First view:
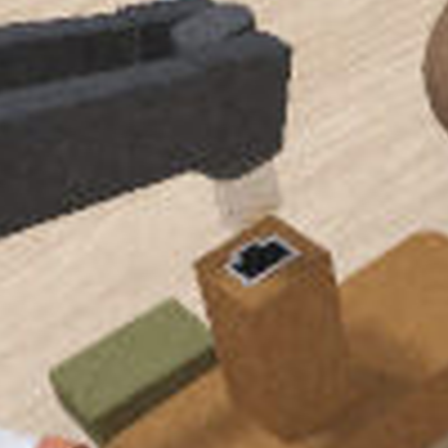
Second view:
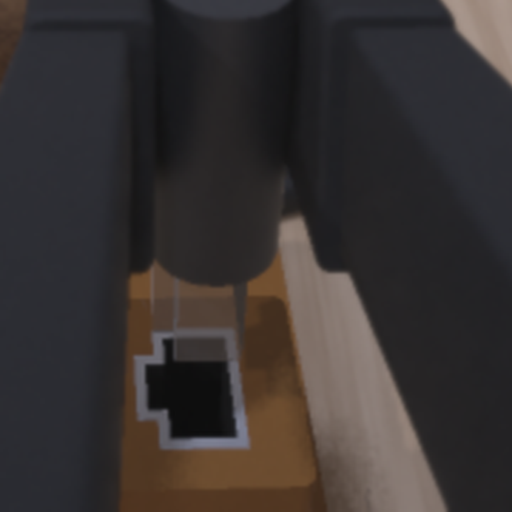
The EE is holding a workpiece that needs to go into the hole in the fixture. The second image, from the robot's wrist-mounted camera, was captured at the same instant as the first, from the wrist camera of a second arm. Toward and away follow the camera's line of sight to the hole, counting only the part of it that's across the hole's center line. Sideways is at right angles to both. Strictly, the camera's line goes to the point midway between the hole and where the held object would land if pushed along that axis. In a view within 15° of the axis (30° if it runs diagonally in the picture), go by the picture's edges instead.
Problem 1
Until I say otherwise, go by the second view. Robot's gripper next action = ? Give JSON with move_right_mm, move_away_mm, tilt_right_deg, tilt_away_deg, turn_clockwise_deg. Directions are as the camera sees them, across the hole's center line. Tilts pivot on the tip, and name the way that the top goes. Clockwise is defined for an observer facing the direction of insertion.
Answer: {"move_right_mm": -0.2, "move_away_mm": 0.0, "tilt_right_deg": 0, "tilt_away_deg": 0, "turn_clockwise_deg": -1}
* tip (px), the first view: [251, 214]
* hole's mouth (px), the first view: [261, 260]
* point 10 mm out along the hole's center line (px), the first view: [253, 223]
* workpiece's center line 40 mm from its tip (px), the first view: [218, 53]
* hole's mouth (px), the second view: [198, 386]
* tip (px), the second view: [203, 312]
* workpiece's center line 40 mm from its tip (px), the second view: [219, 16]
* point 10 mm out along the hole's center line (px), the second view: [201, 327]
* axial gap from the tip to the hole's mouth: 12.6 mm
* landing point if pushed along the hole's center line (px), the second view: [200, 386]
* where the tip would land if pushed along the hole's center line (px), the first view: [262, 260]
